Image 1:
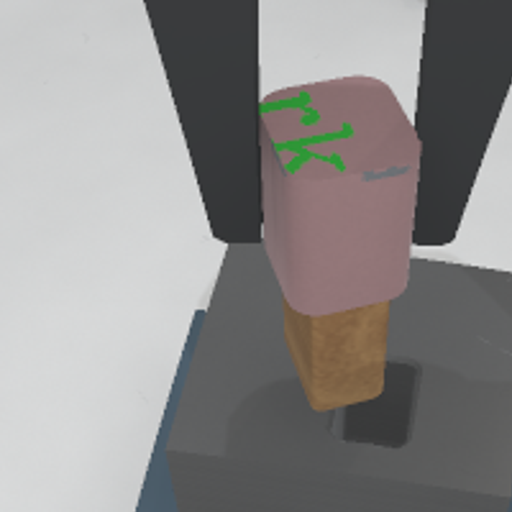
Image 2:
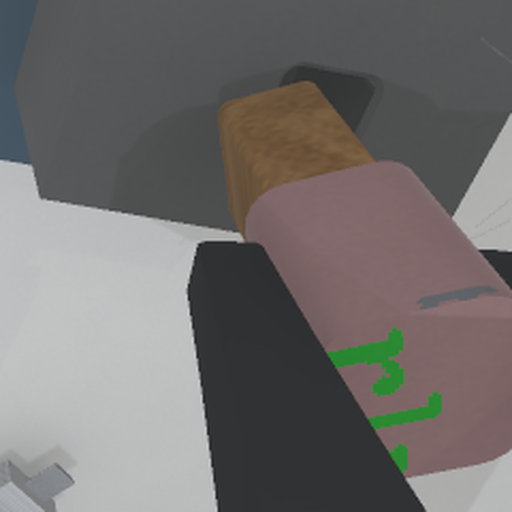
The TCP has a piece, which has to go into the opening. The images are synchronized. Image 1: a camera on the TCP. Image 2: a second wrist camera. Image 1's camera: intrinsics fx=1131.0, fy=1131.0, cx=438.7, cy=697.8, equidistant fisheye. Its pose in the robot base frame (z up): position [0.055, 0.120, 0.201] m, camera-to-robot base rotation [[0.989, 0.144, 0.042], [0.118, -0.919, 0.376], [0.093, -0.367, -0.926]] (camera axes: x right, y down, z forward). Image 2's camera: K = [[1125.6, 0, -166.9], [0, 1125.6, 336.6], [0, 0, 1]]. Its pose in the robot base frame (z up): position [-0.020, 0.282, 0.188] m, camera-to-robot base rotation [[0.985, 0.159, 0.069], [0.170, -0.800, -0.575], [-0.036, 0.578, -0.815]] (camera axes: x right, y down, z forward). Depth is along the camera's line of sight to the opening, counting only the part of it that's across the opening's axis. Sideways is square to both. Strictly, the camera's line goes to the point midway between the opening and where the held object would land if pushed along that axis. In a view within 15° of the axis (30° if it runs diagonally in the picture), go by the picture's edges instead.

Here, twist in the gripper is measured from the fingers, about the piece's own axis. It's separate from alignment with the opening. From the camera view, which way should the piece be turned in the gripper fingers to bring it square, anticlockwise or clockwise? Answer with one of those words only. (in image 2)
clockwise

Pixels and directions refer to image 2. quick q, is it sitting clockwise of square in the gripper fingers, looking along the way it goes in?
no

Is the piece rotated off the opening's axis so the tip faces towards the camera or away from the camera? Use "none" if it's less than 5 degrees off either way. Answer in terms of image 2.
none

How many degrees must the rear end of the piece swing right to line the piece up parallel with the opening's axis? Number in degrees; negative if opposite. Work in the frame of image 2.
0

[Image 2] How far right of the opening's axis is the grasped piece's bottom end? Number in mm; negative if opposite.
-4

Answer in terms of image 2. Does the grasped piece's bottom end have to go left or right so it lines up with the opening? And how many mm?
4 mm right

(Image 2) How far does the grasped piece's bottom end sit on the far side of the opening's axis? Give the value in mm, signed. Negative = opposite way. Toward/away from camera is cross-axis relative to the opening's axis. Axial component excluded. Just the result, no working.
-5

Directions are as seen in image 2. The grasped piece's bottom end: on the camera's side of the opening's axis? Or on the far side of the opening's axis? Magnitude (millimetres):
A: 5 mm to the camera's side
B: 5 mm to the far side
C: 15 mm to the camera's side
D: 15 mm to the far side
A

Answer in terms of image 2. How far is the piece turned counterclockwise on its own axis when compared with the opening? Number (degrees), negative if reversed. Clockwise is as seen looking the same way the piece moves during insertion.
27

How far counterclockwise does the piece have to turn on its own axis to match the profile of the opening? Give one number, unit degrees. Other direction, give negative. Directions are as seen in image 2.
-27
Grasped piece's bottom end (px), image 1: [332, 365]
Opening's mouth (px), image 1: [375, 398]
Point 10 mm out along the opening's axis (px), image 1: [378, 359]
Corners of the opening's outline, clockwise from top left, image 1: [347, 352], [419, 362], [405, 446], [329, 435]
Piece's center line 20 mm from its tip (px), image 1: [334, 279]
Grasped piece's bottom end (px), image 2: [270, 150]
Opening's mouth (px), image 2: [308, 136]
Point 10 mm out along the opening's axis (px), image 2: [333, 172]
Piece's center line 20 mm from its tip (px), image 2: [321, 231]
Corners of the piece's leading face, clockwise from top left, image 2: [216, 103], [312, 78], [322, 194], [231, 216]
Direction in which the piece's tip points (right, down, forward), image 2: [0.04, -0.58, 0.82]
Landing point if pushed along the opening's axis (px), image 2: [255, 126]
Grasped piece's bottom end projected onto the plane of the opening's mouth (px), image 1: [332, 391]
